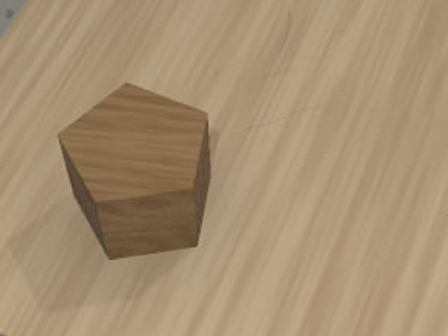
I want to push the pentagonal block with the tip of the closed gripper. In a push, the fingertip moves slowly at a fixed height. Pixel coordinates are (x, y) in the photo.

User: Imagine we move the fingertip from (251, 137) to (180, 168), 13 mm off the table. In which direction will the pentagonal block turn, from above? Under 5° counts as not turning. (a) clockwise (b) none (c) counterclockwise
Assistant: b
